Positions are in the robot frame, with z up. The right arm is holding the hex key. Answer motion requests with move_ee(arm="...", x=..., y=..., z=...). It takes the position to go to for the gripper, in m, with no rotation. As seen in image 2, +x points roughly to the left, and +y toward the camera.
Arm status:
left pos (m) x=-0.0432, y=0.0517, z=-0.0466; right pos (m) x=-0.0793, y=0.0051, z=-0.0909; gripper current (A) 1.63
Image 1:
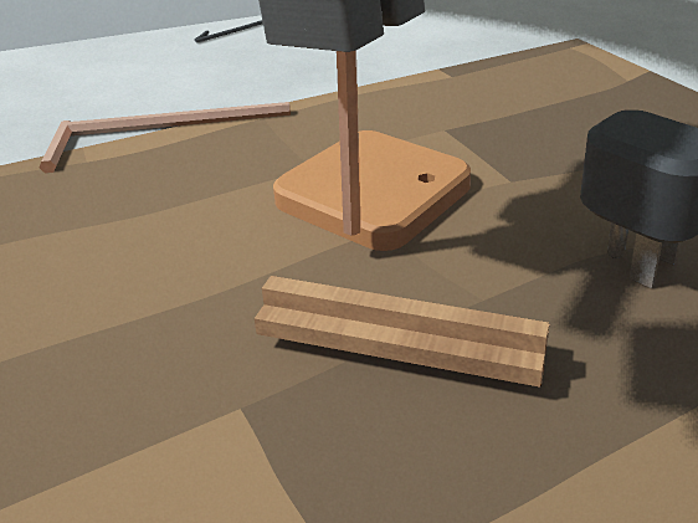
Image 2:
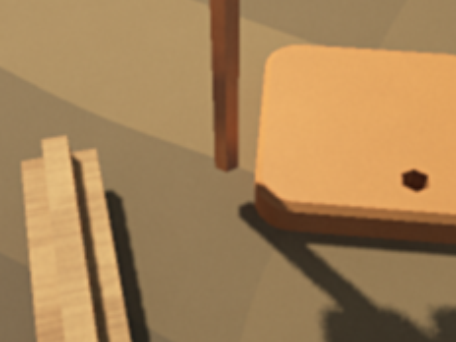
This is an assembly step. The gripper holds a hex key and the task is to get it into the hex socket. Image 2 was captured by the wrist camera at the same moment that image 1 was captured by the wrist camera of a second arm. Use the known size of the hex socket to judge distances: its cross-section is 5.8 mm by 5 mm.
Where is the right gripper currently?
x=-0.0793, y=0.0051, z=-0.0909

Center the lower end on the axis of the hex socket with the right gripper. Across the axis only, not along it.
move_ee(arm="right", x=-0.1143, y=0.0063, z=-0.0909)

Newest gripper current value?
1.63 A

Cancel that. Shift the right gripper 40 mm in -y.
move_ee(arm="right", x=-0.0793, y=-0.0349, z=-0.0909)
